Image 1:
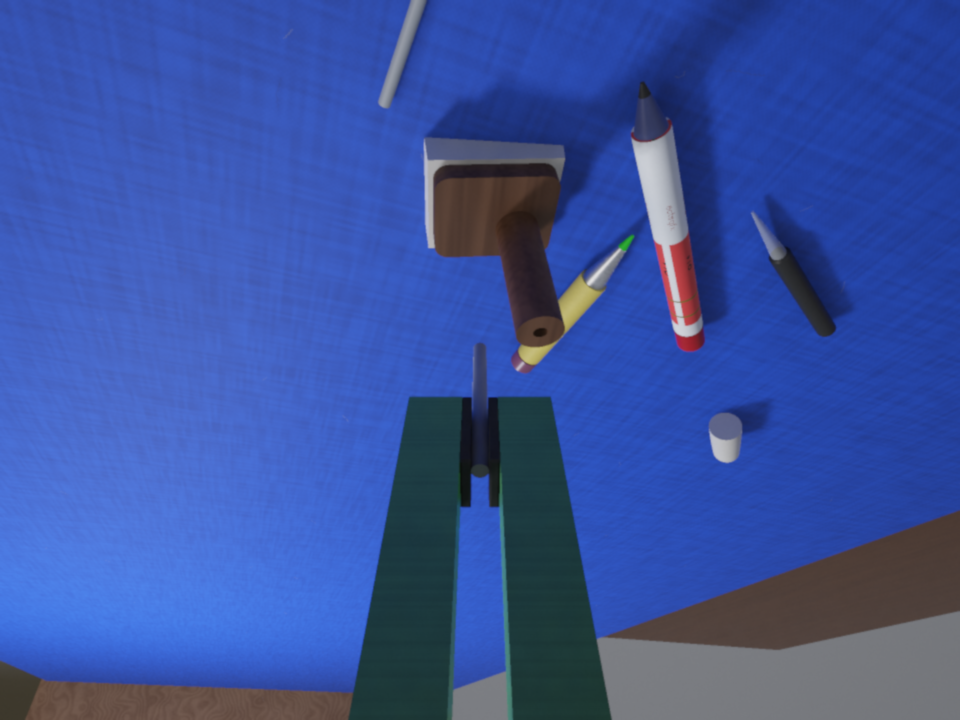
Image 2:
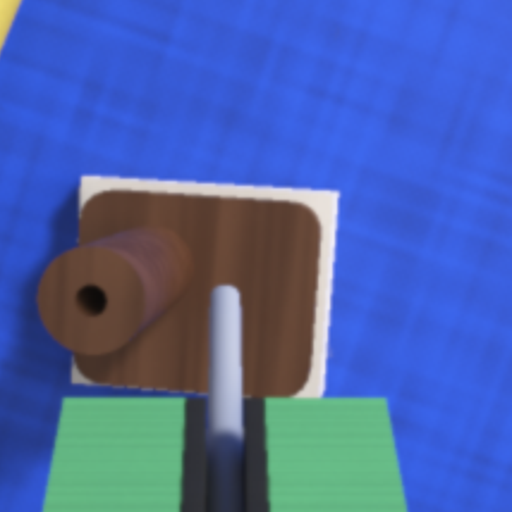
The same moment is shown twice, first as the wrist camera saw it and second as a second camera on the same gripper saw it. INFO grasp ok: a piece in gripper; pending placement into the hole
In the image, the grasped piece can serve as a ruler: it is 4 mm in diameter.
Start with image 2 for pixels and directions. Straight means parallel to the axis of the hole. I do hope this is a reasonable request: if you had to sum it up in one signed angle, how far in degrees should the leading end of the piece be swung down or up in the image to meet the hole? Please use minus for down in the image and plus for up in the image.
-23.5°
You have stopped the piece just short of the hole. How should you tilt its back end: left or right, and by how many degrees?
Left, 6.1°
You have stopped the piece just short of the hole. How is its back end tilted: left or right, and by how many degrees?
Right, 6.1°
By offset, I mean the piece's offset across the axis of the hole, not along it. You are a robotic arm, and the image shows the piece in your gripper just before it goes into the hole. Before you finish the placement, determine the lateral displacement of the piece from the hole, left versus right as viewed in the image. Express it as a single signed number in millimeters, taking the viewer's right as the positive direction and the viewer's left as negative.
+19.2 mm
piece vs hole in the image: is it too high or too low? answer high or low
high
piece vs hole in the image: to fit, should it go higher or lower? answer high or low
low
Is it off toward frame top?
Yes
